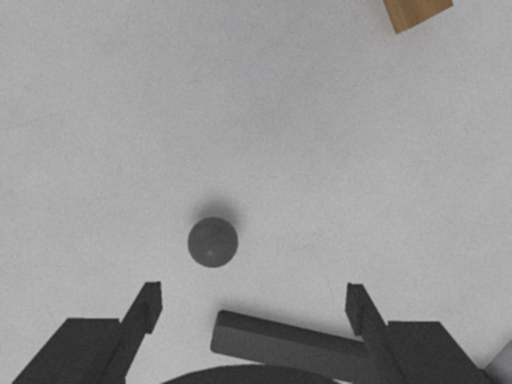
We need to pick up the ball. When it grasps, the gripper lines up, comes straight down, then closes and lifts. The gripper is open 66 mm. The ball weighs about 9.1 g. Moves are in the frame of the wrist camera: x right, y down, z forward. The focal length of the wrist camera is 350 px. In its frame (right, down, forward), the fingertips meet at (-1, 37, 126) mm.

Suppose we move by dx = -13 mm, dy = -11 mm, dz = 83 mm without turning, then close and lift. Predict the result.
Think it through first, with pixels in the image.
Open fingertips: (177, 235) and (288, 236)
Their height above the table: 17 mm
Way in: clear.
The fingers overlap it by 13 mm from their tips.
Width at the pads: 29 mm
Once gripped, the pads press on it about 10° from head-on.
Weight: about 9.1 g
Center of mass: (213, 242), 5 mm horizontally from the middle of where it's gripped
The pads can hold that.
Answer: It's held firmly, and lifts cleanly.

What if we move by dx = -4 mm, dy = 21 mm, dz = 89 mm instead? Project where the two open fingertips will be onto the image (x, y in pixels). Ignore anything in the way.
(194, 286) and (301, 287)

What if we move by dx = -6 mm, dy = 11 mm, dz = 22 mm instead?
(163, 304) and (319, 306)

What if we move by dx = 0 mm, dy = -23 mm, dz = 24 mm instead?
(177, 225) and (331, 226)

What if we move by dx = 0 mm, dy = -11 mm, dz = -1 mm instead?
(161, 263) and (345, 265)
